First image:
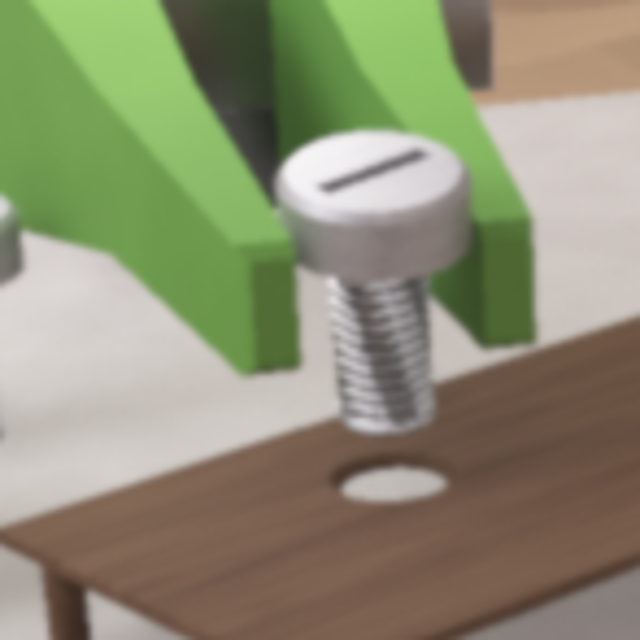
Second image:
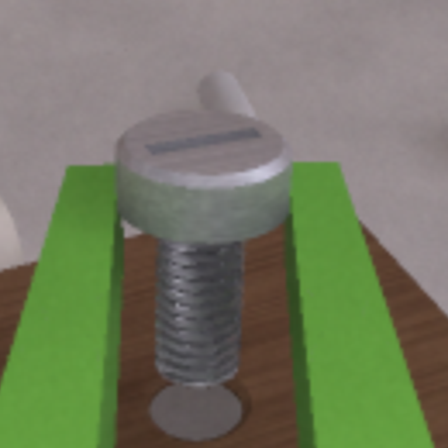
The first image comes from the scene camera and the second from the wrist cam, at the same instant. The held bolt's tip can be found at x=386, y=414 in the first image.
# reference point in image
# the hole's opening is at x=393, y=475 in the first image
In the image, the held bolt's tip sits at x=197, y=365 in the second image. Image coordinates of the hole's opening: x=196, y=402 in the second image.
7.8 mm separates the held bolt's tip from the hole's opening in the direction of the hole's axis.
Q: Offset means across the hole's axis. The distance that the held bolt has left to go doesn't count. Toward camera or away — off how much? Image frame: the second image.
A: 1 mm toward the camera.

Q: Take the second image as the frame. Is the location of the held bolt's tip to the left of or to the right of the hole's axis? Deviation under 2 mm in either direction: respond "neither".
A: neither

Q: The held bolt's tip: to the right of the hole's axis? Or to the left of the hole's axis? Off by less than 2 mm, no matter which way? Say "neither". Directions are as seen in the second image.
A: neither

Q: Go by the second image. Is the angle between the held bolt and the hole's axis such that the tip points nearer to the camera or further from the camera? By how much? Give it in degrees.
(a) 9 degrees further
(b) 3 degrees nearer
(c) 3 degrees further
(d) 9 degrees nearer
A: d

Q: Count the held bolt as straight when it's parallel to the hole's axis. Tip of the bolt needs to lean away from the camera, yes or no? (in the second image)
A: Yes
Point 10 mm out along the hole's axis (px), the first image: x=387, y=401
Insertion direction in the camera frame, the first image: [-0.02, 0.91, 0.41]
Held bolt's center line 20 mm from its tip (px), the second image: x=201, y=236
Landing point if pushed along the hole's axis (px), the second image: x=196, y=407
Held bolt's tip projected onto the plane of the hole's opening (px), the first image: x=390, y=472
